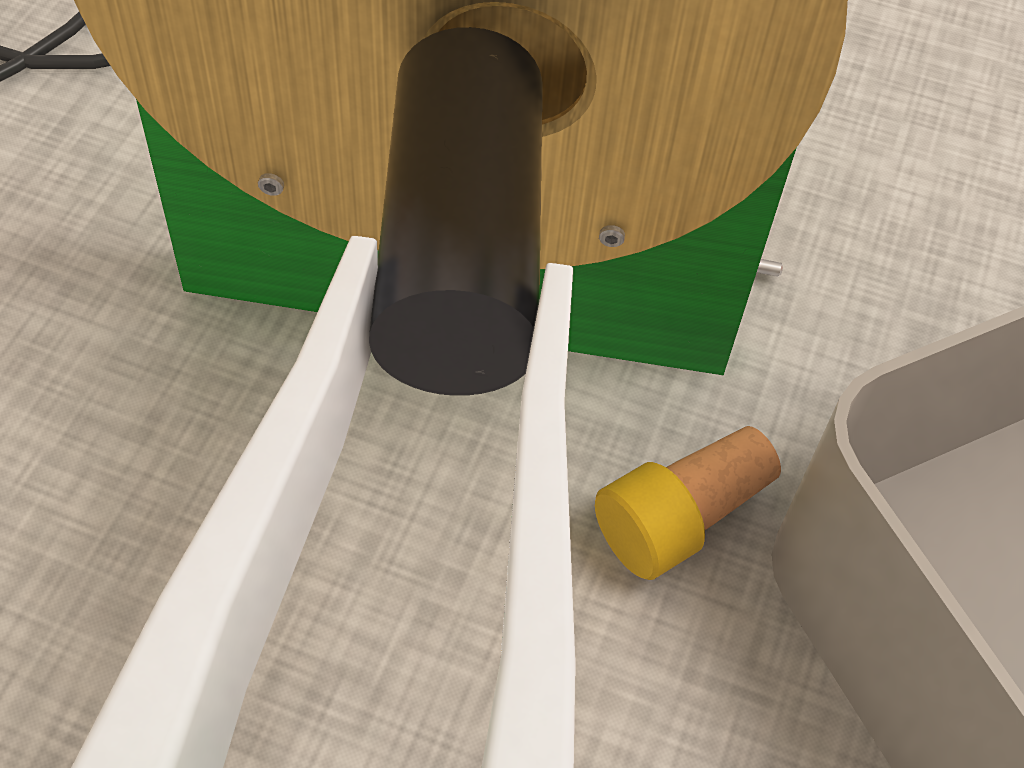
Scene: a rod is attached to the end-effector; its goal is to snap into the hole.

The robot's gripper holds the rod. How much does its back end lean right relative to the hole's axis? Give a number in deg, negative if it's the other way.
7

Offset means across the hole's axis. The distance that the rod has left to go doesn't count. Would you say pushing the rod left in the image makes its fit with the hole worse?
Yes

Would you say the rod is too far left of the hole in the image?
Yes

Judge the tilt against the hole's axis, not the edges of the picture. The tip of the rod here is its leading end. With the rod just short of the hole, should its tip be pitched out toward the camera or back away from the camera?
Out toward the camera

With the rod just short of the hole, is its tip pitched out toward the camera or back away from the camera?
Back away from the camera

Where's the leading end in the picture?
[470, 85]

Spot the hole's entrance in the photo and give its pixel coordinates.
[506, 74]

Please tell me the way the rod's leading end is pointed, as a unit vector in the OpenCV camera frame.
[0.02, -0.80, 0.60]

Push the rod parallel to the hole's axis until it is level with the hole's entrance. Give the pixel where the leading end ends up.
[474, 69]

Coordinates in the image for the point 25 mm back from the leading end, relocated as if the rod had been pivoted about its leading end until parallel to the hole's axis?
[446, 182]

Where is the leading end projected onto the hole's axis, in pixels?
[503, 90]
